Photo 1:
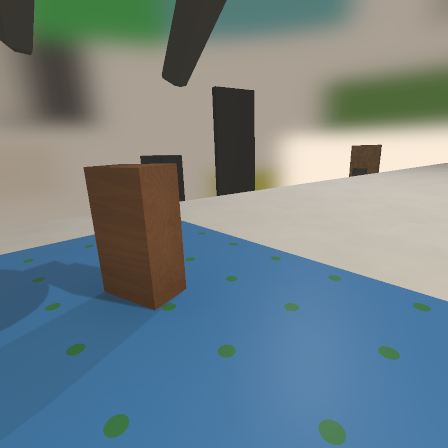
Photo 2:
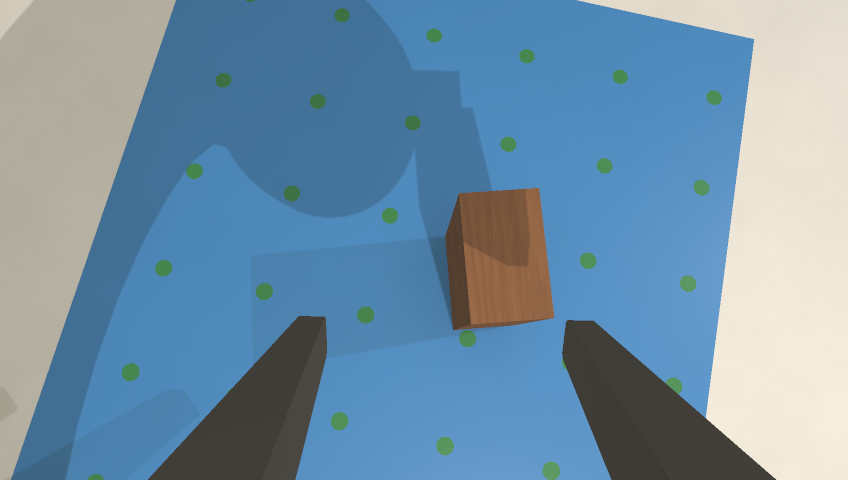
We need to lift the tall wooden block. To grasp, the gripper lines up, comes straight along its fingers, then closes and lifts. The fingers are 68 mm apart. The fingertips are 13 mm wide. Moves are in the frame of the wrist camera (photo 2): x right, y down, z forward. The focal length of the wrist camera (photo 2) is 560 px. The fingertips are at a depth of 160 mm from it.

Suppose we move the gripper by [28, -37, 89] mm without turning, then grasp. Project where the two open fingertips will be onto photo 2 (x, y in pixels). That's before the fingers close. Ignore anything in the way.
[425, 216] and [577, 218]

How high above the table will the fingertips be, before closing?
51 mm

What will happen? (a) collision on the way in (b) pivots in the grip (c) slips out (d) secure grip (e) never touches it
d

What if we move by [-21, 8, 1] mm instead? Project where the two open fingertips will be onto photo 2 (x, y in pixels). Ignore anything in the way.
[253, 362] and [490, 365]

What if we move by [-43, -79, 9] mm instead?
[189, 66] and [415, 71]

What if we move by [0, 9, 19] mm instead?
[336, 353] and [549, 356]

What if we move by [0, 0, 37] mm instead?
[344, 316] and [537, 319]
